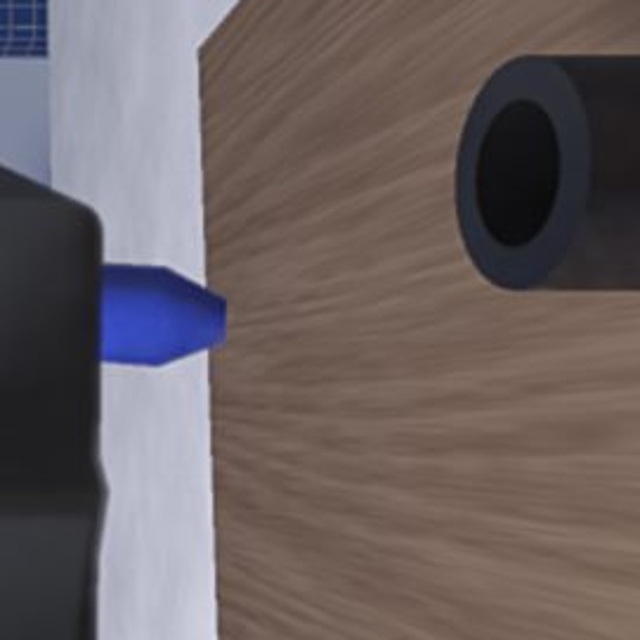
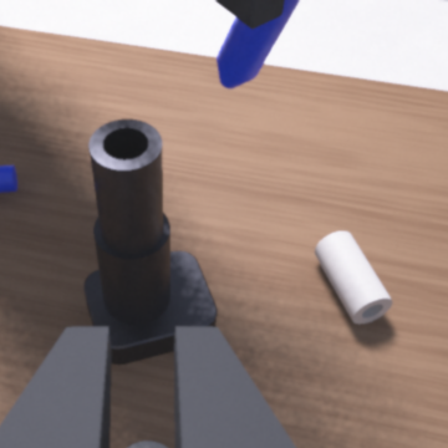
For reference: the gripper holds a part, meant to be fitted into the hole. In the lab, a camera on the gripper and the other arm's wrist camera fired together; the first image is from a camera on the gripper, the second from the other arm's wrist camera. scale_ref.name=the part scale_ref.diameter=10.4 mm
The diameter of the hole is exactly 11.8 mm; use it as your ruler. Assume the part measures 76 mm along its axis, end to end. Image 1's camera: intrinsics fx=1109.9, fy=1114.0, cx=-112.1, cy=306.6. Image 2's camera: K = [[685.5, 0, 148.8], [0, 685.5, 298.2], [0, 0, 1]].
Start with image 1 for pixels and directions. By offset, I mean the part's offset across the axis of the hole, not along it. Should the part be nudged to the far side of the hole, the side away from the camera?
No

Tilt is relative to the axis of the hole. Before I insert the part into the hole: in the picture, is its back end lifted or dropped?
Lifted

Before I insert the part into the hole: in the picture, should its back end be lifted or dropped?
Dropped

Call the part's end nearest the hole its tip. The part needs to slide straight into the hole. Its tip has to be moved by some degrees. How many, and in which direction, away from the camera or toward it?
19.1 degrees, away from the camera.

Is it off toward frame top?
No
